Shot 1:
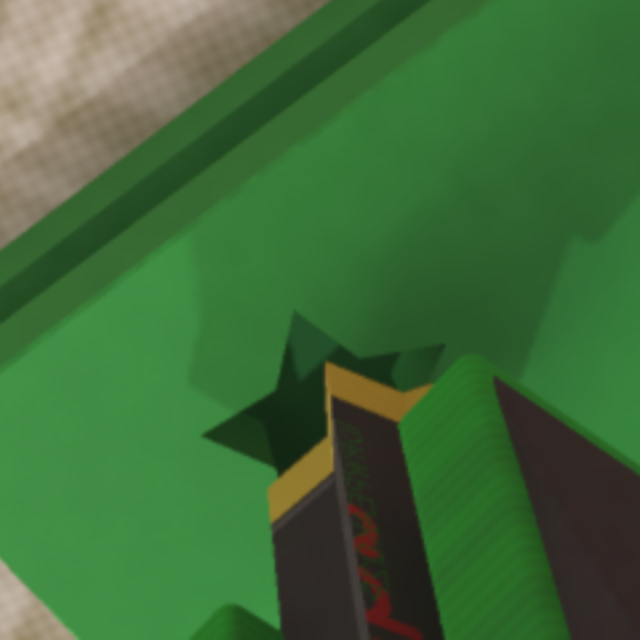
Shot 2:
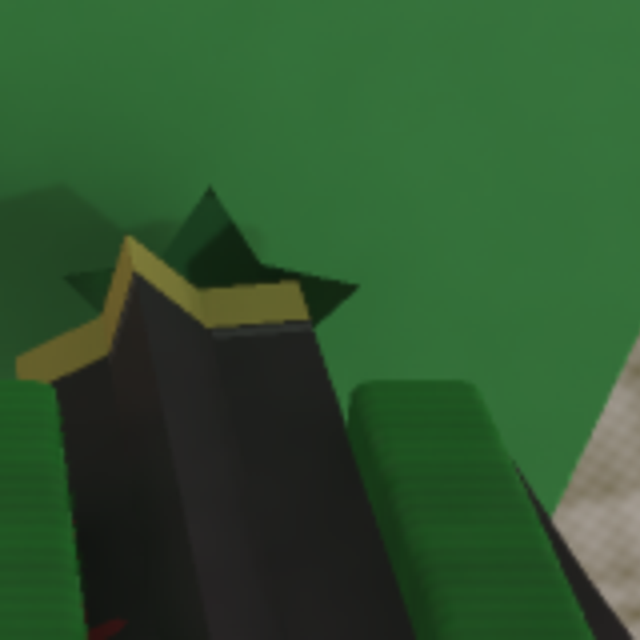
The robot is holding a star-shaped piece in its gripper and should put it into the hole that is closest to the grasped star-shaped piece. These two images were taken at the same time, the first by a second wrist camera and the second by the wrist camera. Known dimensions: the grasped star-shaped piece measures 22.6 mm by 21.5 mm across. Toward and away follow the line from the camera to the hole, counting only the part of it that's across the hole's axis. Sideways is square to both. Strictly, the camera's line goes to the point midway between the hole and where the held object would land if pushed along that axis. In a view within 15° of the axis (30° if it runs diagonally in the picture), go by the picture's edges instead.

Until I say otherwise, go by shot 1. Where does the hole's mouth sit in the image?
(336, 424)

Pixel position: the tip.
(395, 447)

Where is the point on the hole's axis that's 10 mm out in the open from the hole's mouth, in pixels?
(360, 492)

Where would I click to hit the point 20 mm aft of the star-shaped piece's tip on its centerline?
(433, 622)

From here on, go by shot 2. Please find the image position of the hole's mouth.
(209, 322)

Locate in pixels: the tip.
(165, 347)

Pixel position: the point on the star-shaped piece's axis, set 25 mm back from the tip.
(221, 601)

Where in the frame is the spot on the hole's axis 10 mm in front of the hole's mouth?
(215, 402)

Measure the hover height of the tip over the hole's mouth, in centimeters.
0.7 cm

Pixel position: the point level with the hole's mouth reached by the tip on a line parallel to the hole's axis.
(163, 297)

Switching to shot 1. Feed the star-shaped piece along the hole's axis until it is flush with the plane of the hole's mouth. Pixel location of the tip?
(378, 404)

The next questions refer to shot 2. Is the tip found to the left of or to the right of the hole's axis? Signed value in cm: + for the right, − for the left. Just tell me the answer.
-0.4

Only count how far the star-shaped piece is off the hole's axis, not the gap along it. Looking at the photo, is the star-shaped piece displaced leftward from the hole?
Yes

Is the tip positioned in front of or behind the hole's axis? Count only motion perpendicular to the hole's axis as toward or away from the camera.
in front

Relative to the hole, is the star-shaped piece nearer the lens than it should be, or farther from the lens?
Nearer

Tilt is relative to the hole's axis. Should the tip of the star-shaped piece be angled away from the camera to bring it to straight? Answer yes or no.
yes

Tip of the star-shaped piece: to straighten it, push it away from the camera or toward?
Away

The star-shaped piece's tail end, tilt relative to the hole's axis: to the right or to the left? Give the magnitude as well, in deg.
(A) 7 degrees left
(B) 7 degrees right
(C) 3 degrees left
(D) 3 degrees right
B

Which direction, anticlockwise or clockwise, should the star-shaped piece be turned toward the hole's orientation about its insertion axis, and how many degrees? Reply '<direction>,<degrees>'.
clockwise,15

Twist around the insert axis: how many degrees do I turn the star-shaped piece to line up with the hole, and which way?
15°, clockwise
